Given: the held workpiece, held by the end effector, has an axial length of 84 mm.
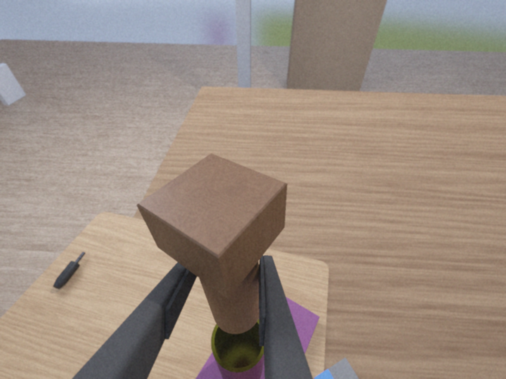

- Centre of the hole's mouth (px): [238, 338]
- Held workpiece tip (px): [236, 307]
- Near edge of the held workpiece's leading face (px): [239, 333]
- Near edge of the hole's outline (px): [241, 367]
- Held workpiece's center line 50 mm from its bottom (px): [226, 254]
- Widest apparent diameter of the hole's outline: 55 px
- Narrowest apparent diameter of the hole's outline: 48 px
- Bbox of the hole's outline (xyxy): [214, 313, 262, 367]
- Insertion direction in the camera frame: [-0.01, 0.72, 0.69]
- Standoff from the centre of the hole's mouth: 30.6 mm
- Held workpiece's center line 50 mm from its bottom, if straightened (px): [232, 258]
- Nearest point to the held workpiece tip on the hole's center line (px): [236, 320]
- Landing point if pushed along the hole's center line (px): [238, 326]

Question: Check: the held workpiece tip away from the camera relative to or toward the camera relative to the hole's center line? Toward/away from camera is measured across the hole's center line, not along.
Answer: Away

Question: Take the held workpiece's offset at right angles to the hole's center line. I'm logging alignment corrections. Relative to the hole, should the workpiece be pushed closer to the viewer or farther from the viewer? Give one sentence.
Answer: It should be pushed closer to the viewer.

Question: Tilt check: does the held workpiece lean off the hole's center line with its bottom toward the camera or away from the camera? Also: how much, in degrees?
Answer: Toward, 2.9 degrees

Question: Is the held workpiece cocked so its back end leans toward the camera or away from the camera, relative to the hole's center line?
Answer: Away
